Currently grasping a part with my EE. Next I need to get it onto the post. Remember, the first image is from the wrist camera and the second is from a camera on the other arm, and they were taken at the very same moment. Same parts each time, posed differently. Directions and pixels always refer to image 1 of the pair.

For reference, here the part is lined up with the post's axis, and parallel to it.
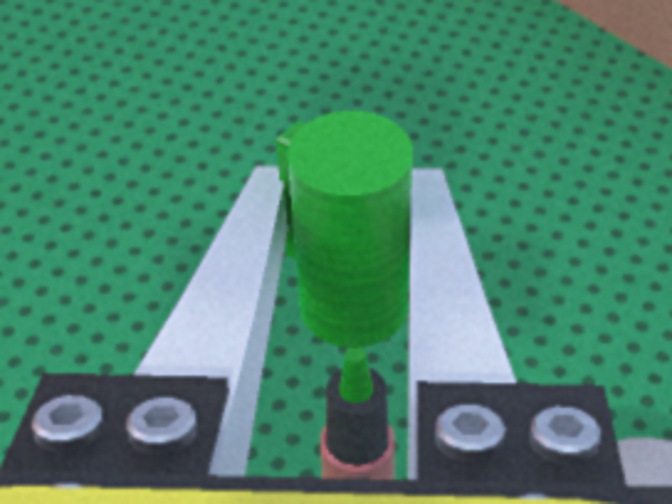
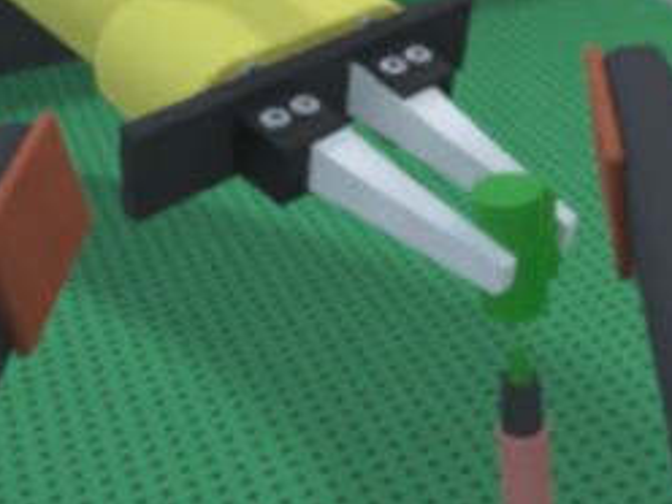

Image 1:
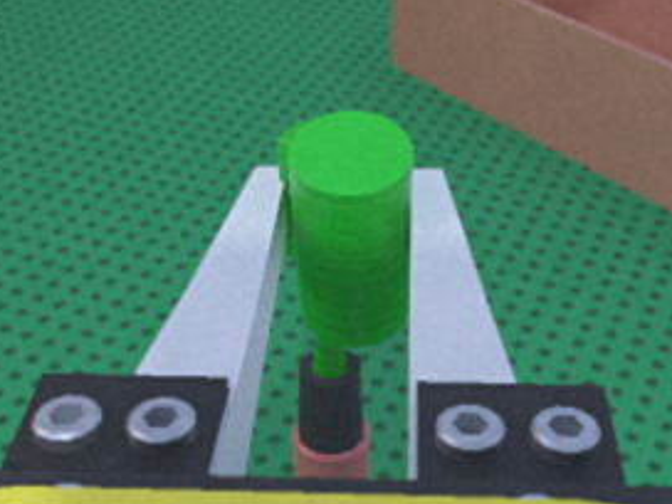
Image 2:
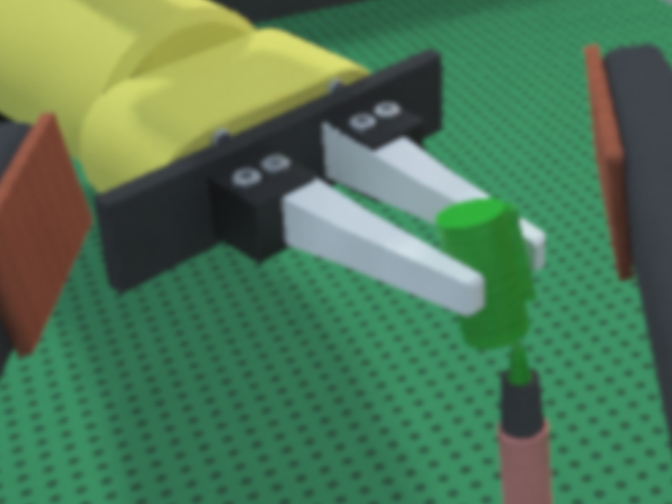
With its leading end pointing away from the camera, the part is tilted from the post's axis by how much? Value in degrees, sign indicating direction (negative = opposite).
11
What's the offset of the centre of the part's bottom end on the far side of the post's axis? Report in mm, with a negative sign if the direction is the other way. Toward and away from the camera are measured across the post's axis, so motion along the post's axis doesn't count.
-2.5
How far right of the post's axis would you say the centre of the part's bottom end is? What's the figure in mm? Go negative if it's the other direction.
3.6
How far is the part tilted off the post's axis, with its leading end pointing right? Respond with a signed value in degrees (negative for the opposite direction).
1
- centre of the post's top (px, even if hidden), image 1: (328, 321)
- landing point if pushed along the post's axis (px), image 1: (354, 332)
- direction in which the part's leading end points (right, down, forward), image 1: [0.00, 0.69, 0.73]

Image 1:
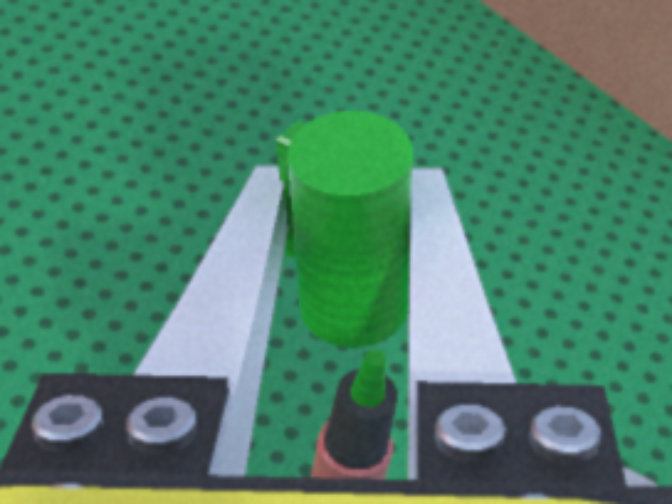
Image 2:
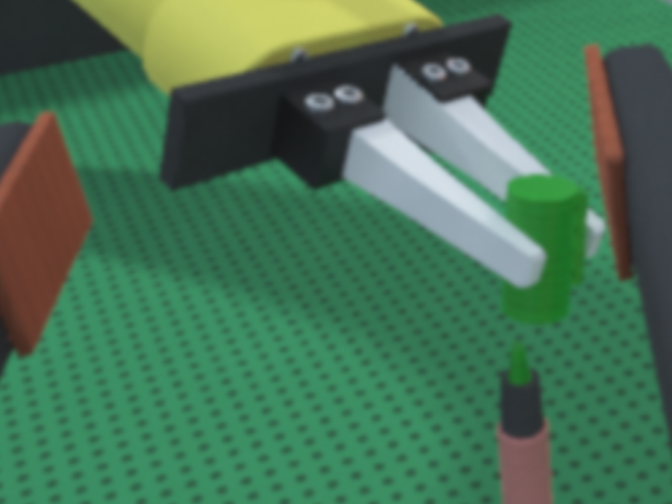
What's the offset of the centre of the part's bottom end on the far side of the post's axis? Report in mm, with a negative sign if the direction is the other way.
1.4
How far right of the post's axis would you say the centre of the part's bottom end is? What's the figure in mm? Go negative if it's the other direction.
-4.4
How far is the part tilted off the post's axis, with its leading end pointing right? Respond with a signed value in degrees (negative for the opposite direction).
8
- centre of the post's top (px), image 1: (375, 357)
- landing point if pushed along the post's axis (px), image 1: (346, 343)
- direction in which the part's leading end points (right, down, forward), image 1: [0.00, 0.69, 0.73]
